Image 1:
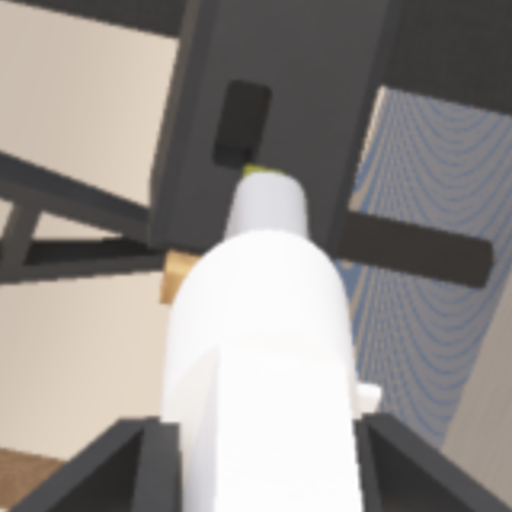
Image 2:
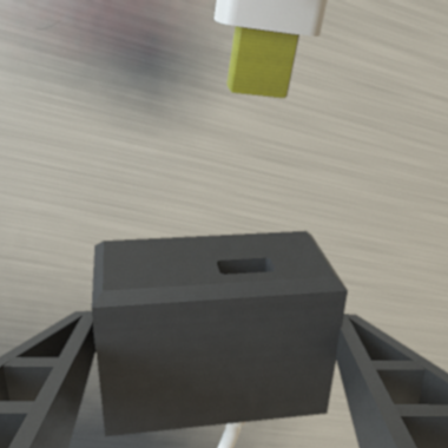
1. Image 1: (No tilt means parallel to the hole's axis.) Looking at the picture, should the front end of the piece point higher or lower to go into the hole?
lower
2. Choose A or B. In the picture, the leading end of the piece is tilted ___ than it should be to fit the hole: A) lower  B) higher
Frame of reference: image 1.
B
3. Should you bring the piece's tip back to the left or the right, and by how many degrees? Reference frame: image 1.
The left, 3°
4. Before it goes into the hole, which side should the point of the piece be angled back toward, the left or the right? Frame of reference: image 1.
It should be angled back toward the left.
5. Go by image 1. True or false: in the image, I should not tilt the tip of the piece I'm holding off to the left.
False
